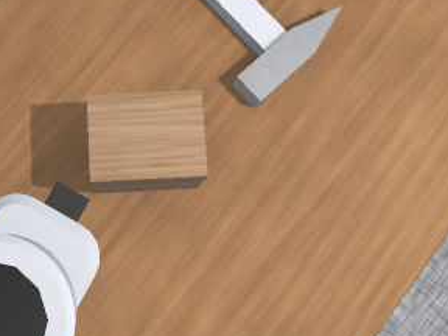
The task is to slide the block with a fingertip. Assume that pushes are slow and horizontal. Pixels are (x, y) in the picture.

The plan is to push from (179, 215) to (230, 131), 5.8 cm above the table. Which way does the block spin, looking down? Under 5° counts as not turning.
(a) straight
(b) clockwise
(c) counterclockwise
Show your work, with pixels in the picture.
In the picture, it goes mostly up.
The center of mass is at (145, 144). Projected to the push's height, it's at (146, 138).
The push's line passes right of the center of mass.
Pushing up, right of the center of mass, turns it counterclockwise.
Answer: c
